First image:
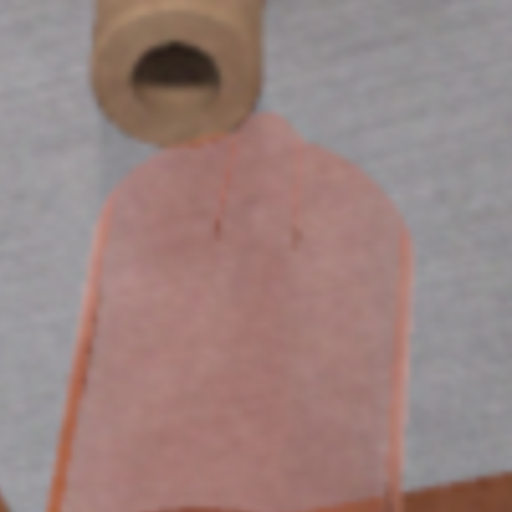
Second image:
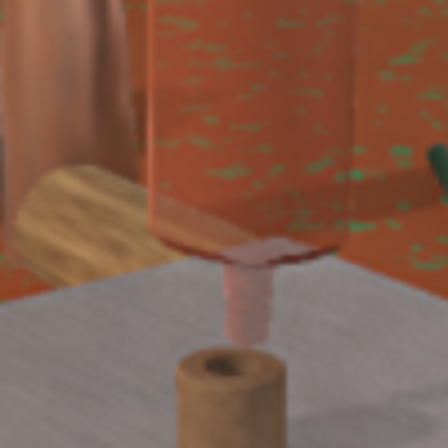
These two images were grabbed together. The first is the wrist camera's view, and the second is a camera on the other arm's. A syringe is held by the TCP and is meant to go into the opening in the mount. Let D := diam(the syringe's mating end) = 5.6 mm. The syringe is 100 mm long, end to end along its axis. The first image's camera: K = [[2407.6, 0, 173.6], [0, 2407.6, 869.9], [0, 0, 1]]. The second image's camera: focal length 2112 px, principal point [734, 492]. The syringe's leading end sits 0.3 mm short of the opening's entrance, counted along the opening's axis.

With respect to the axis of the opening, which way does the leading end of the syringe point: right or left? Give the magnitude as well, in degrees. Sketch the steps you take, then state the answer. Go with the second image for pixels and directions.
Leading end at [248, 337]
30 mm back along its center line: [253, 75]
If it were straight, that would be at [245, 70]
The difference has a component of 7.5 px right
At about 9.81 px/mm, that's 7.5 / 9.81 = 0.8 mm
Its back end leans asin(0.8 / 30) = 2° that way, so its leading end points left
So: left, 2°

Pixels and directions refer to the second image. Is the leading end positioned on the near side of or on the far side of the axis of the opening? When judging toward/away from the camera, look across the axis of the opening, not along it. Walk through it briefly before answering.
The second image: leading end at [248, 337], opening at [231, 365]
The first image: leading end at [267, 140], opening at [176, 80]
Let g be the gap along the axis, d the offset away from the second image's camera, and s the offset to the right in the second image
s ≈ 1.8 mm
In the second image it looks 3.0 mm out along the axis: 0.93 g + 0.37 d = 3.0
In the first image it looks 6.4 mm across the axis (right is positive): 0.94 d - 0.34 s = 6.4
Solving: g = 0.3 mm, d = 7.5 mm
So: far side

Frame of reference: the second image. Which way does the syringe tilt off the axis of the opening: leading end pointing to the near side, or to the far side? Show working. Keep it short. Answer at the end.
If it were straight, the syringe would be seen about 69° from end-on
It's seen about 66° from end-on
Its back end leans 69 - 66 = 3° to the near side, so its leading end points to the far side
So: far side
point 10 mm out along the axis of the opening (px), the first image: [171, 176]
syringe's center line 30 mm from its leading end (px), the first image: [231, 450]
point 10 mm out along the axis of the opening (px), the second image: [230, 277]
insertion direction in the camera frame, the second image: [-0.09, 0.90, 0.42]
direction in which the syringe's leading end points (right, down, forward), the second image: [-0.12, 0.88, 0.46]
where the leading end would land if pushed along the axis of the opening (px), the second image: [248, 340]
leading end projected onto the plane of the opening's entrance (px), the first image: [267, 137]

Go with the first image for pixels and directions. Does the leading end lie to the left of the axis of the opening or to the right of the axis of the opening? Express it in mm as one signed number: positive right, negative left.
6.3

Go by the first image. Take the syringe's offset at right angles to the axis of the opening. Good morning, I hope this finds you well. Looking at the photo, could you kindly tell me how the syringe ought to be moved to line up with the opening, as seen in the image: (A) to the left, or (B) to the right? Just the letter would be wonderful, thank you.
A
